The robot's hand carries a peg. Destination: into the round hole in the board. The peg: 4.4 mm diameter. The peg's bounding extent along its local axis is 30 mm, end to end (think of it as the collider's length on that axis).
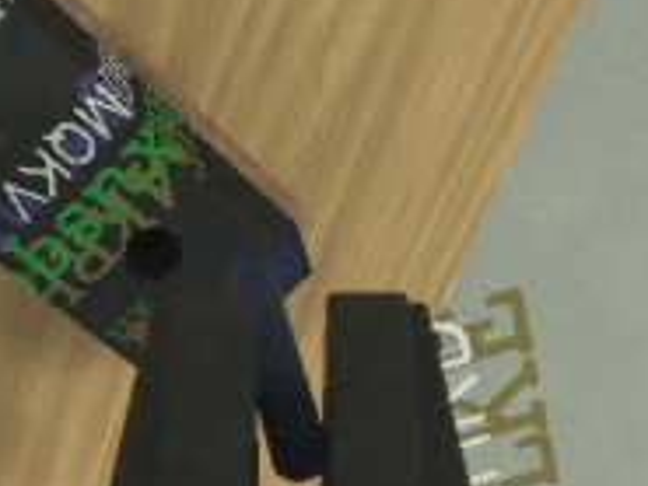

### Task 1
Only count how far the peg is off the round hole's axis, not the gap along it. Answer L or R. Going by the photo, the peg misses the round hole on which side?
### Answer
R
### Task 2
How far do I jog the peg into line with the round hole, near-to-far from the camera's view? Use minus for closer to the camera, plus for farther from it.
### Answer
+1.7 mm
